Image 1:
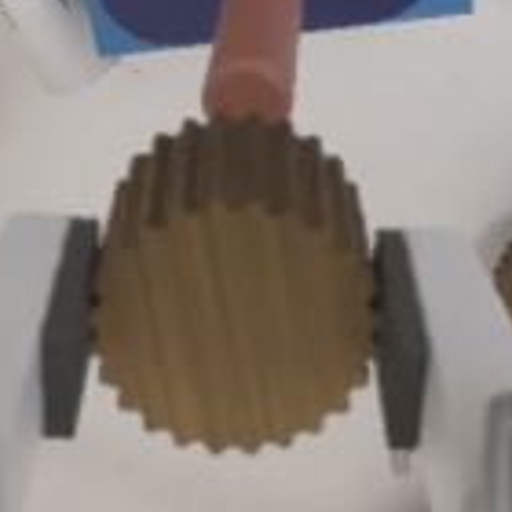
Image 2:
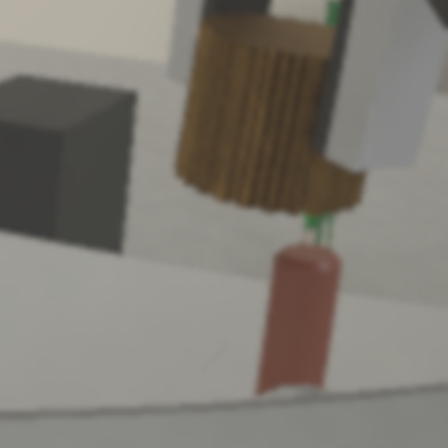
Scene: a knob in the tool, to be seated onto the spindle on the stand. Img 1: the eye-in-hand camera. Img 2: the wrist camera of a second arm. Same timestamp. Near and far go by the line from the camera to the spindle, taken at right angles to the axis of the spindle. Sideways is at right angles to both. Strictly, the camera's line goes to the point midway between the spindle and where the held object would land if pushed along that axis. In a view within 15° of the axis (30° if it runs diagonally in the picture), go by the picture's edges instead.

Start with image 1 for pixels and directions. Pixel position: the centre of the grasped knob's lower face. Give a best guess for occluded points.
(236, 229)
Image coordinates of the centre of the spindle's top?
(246, 105)
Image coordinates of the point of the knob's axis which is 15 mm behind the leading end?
(234, 311)
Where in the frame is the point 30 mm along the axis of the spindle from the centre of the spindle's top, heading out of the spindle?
(219, 268)
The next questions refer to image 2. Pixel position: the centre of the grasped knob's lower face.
(267, 184)
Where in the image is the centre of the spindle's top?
(309, 252)
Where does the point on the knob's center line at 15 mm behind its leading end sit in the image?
(290, 64)
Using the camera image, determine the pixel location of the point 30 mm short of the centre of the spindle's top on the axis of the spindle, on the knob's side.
(335, 17)
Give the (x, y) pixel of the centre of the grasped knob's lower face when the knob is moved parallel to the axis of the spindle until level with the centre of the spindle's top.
(258, 260)
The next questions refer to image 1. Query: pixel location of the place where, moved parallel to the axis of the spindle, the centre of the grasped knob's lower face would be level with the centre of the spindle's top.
(244, 179)
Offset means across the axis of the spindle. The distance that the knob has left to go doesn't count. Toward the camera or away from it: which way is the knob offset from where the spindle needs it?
Away
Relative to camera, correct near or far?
Near
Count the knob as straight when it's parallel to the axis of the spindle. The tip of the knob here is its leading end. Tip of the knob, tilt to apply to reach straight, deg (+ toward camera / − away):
4°
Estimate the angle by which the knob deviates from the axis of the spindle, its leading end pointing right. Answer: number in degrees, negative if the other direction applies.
-3
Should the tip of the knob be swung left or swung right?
It should be swung right.
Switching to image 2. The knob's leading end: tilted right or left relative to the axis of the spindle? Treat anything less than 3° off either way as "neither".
left
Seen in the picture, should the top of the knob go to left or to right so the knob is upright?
left
